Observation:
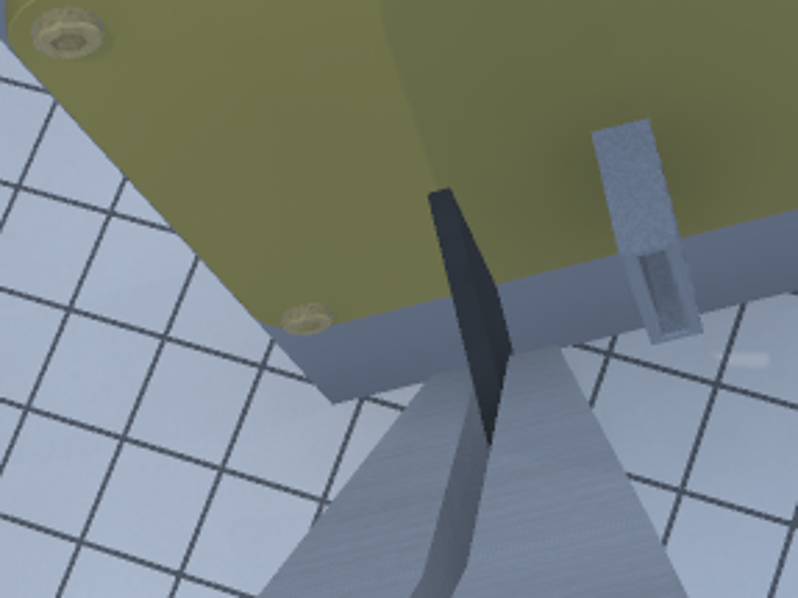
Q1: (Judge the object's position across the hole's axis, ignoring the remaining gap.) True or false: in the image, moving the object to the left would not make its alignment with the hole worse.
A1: False
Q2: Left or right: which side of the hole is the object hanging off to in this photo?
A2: left
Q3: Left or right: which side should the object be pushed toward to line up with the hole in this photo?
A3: right
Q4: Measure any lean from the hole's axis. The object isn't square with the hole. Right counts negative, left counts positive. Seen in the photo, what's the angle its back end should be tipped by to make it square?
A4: 2°
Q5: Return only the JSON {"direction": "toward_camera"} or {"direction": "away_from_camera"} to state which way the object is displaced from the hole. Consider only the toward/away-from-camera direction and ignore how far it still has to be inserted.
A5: {"direction": "toward_camera"}
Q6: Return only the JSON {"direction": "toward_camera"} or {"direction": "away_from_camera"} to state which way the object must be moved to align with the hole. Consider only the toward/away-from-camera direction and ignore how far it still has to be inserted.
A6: {"direction": "away_from_camera"}
